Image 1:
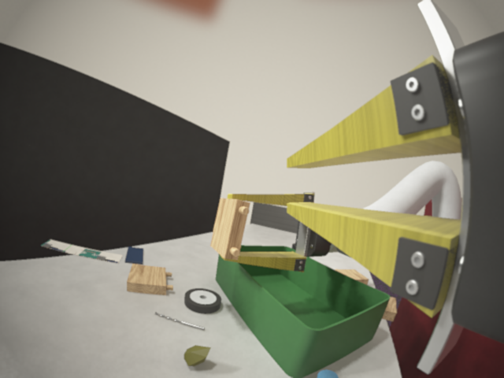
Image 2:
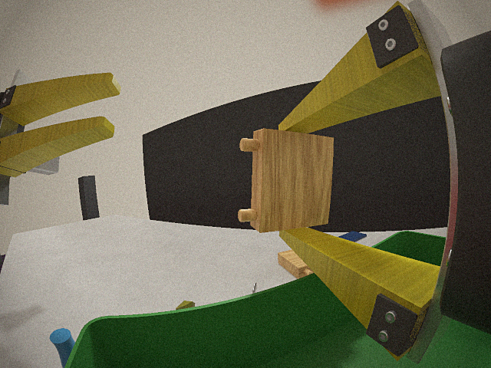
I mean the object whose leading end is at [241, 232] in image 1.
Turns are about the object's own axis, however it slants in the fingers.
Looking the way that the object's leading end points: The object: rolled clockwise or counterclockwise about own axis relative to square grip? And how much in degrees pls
Counterclockwise, 6°

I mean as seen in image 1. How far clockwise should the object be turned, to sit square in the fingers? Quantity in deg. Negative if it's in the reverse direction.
-6
